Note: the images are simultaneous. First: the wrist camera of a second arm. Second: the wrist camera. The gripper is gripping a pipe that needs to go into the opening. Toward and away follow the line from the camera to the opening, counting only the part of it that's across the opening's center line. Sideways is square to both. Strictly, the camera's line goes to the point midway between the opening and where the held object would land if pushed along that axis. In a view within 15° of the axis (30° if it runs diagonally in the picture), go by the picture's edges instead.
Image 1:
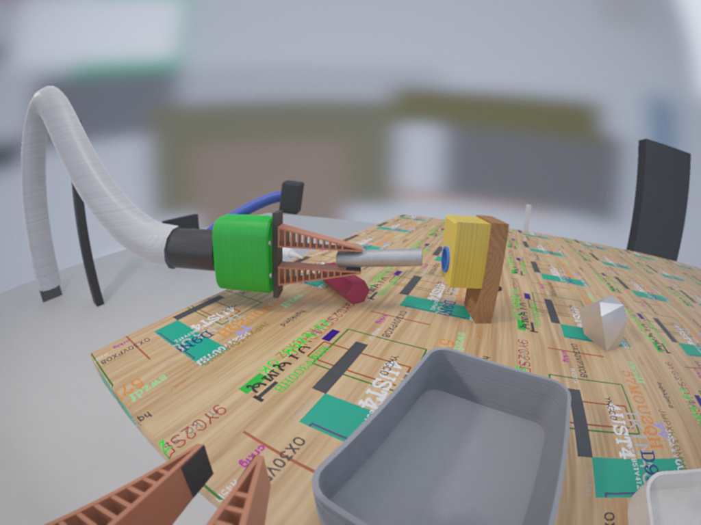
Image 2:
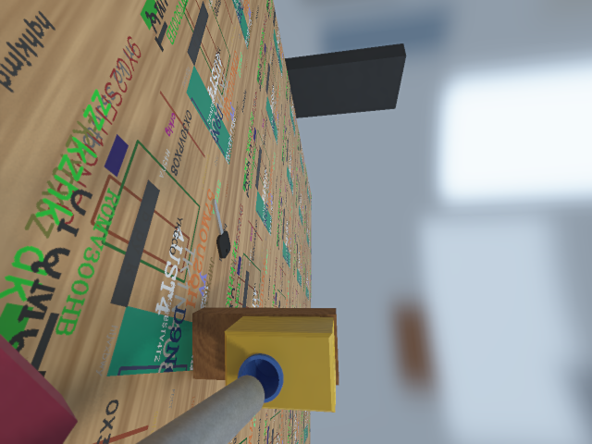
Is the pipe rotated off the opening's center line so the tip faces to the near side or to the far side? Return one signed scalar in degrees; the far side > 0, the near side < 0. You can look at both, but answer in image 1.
-11
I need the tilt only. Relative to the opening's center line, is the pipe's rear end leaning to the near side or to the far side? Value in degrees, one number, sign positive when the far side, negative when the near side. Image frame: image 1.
11
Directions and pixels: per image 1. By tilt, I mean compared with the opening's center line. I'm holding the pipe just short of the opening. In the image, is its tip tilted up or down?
Up
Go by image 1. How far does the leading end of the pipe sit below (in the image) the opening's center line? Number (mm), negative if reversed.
-1
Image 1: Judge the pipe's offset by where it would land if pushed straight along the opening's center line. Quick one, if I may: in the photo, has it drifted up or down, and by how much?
Up, 1 mm
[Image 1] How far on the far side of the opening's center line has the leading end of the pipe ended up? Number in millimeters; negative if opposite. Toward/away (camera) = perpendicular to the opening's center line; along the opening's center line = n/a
3
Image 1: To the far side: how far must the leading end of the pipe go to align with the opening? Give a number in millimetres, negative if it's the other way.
-3
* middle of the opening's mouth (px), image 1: (444,259)
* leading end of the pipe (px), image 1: (421,257)
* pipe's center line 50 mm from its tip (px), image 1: (373,258)
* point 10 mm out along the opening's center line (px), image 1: (434,258)
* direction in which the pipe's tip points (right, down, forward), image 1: [0.96, -0.02, -0.28]
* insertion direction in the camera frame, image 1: [1.00, 0.04, -0.08]
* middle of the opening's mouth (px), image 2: (260,379)
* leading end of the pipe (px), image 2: (247,395)
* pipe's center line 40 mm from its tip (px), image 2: (199,434)
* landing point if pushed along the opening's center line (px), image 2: (260,373)
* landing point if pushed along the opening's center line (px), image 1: (443,258)
